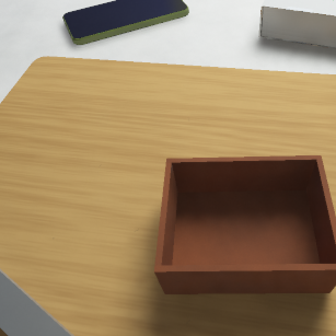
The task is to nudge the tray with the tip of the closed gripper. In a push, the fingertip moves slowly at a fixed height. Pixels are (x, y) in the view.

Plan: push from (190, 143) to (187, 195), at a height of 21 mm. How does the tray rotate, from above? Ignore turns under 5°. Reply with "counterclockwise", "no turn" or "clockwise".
counterclockwise
